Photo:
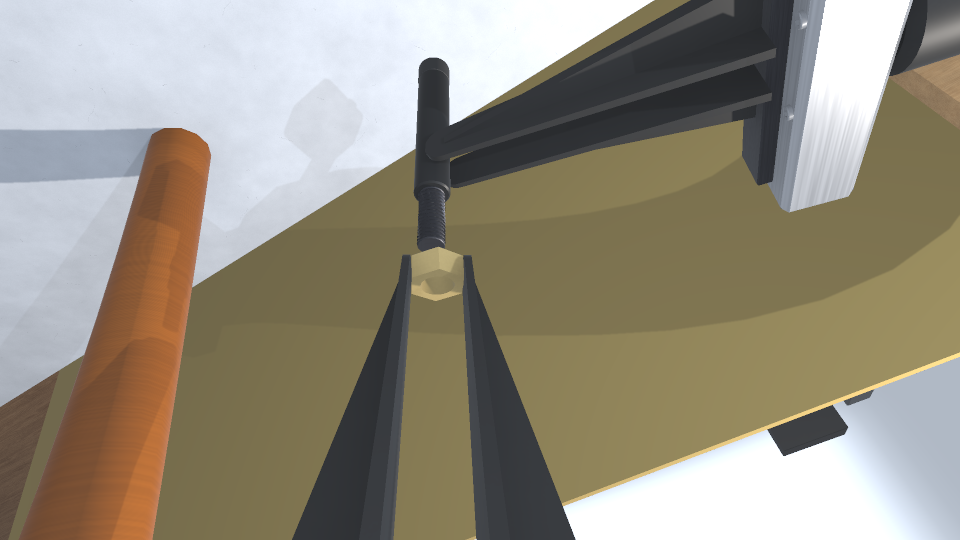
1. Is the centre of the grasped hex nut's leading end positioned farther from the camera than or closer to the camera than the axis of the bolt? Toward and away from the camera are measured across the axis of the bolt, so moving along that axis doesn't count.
Closer
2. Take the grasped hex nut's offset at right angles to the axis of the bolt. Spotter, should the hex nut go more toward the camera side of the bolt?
No
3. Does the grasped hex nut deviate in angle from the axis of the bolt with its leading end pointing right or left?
Left
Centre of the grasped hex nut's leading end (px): (436, 263)
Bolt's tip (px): (431, 246)
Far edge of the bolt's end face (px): (431, 254)
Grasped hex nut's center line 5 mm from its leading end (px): (437, 276)
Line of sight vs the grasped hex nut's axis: 55.0°
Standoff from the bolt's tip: 12 mm
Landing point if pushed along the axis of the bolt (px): (436, 234)
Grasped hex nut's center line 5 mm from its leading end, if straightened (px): (436, 276)
